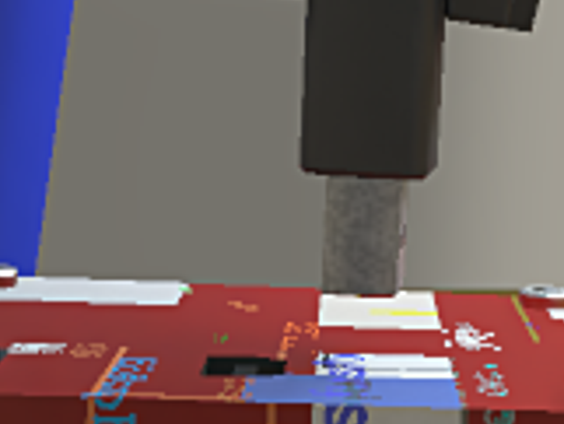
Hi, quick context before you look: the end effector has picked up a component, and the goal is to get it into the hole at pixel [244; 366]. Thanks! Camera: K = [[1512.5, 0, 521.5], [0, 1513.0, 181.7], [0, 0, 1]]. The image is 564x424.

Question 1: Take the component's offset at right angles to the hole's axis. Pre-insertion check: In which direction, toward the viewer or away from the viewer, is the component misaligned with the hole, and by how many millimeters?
Away from the viewer, 4.9 mm

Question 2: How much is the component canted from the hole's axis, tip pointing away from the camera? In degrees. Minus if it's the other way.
0

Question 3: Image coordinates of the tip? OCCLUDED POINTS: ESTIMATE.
(363, 289)

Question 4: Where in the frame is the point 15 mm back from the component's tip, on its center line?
(371, 141)

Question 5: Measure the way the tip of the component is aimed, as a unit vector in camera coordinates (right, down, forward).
[-0.06, 0.99, 0.11]

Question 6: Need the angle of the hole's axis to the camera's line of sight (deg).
76

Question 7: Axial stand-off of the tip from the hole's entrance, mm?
7.0 mm

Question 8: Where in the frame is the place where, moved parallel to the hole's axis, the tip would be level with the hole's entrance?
(360, 357)

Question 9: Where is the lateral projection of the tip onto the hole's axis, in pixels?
(247, 295)

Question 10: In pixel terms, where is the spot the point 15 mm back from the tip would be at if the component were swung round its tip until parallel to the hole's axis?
(371, 141)

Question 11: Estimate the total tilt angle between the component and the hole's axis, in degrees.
0
